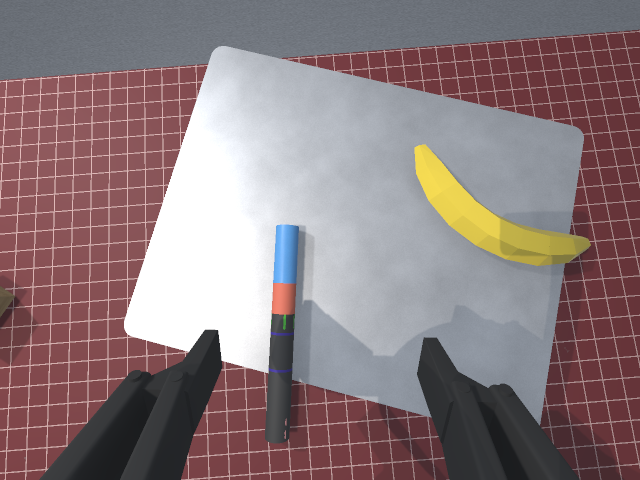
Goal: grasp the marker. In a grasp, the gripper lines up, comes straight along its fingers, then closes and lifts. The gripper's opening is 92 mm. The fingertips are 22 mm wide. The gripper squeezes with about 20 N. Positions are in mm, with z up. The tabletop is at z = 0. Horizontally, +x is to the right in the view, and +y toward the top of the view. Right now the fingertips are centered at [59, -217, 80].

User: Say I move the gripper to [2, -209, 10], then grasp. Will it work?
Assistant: Yes.
